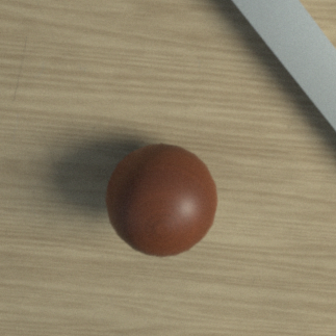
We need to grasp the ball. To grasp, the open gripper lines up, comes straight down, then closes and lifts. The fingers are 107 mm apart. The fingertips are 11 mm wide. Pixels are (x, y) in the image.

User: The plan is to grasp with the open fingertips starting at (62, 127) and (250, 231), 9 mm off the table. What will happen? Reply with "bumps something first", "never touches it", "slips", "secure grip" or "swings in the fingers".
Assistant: secure grip
